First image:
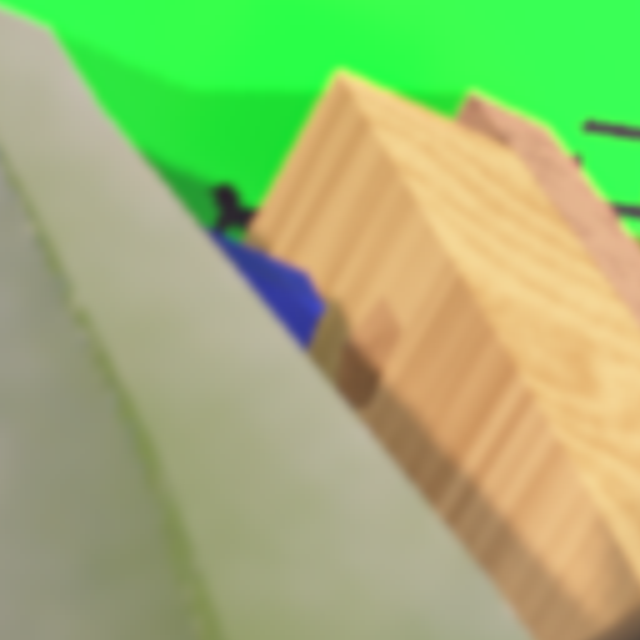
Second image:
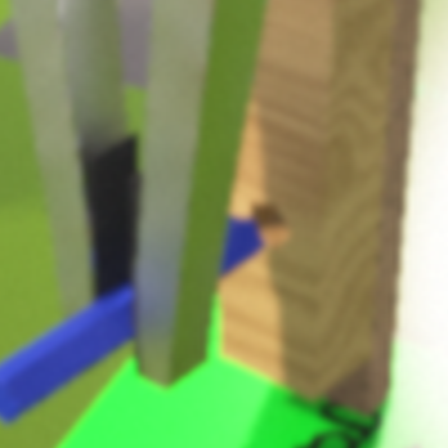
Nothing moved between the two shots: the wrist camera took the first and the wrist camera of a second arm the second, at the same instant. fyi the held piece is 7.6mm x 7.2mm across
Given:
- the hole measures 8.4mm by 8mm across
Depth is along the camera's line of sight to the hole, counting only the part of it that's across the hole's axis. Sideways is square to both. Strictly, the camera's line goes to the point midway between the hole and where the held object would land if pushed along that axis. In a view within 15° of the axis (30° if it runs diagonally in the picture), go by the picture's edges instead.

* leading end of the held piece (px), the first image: (295,332)
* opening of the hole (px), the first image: (365,358)
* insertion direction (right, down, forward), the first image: [0.91, 0.38, 0.17]
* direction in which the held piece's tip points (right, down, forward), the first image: [0.91, 0.38, 0.17]
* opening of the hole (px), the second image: (268,224)
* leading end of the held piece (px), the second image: (246,235)
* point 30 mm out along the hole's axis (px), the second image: (141,308)
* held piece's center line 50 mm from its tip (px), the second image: (20,385)
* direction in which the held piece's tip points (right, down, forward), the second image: [0.61, -0.45, 0.65]
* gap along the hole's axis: 5.4 mm
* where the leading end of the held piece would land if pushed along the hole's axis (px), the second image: (268,220)
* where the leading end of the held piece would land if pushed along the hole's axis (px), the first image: (367,363)
